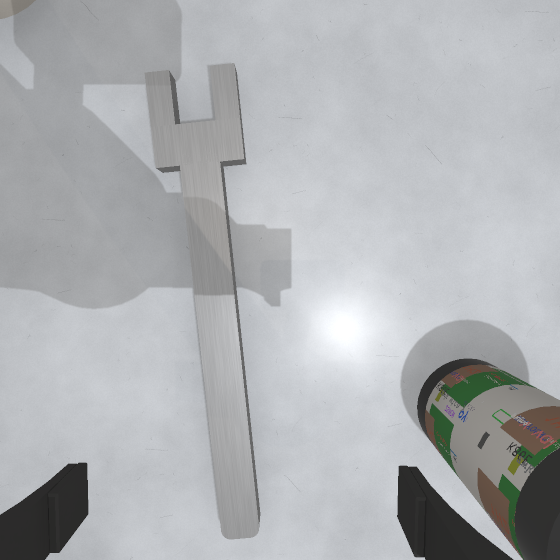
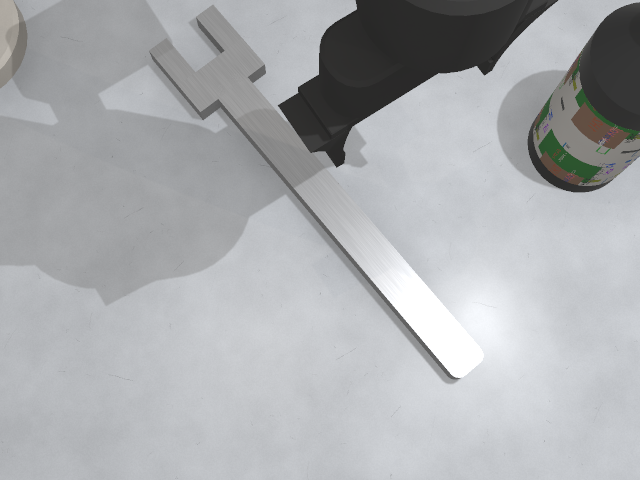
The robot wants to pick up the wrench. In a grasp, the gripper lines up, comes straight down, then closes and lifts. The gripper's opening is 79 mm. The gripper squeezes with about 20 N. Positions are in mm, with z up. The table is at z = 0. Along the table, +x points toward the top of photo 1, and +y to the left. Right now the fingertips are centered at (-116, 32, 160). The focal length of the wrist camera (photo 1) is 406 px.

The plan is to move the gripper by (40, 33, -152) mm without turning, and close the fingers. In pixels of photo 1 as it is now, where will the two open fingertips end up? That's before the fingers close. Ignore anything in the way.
(150, 285) and (276, 286)

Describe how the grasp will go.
It's held firmly, and lifts cleanly.
